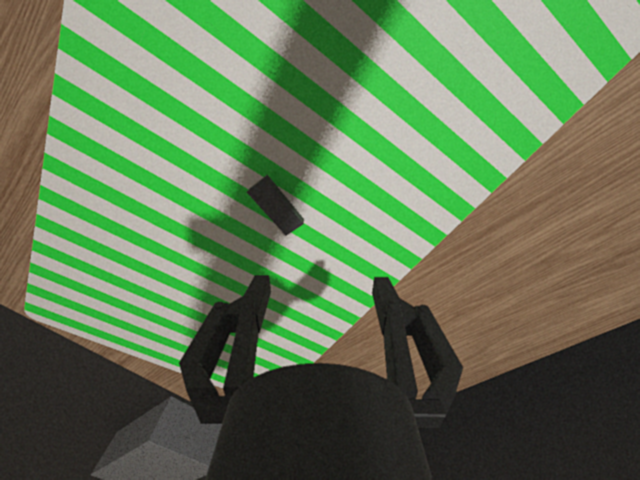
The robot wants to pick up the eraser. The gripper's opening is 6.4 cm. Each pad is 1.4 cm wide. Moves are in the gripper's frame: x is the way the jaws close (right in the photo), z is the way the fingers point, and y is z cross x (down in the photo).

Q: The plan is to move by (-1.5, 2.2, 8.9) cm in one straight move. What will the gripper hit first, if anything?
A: Nothing

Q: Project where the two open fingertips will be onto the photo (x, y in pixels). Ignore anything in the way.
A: (273, 242) and (339, 243)

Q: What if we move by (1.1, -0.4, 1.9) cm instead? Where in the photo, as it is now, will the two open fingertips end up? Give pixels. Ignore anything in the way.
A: (291, 261) and (384, 263)

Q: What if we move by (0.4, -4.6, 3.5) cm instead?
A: (279, 195) and (377, 196)

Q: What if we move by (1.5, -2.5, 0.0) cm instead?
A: (292, 250) and (402, 251)

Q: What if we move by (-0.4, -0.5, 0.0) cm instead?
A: (263, 277) and (367, 279)
